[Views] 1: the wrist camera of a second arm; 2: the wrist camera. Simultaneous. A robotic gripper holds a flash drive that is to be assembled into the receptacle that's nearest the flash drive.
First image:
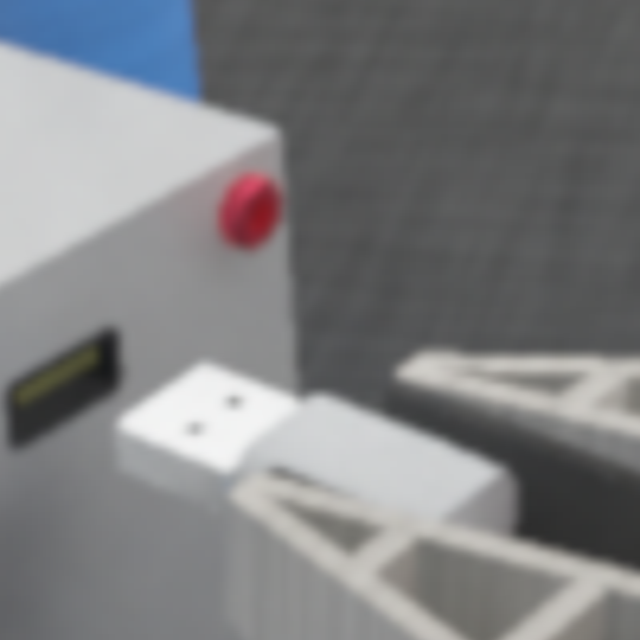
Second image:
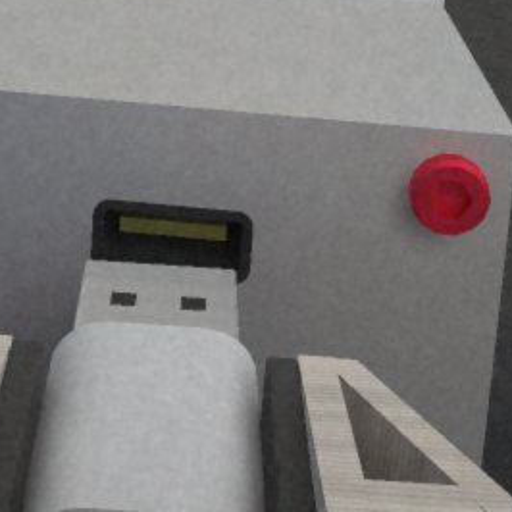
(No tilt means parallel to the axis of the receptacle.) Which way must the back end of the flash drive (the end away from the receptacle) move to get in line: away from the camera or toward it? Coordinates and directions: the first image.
Toward it

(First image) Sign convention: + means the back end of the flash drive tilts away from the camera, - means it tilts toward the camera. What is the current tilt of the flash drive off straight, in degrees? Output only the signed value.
+6

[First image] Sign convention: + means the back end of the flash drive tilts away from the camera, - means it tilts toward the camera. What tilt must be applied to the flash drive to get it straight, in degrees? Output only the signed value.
-6
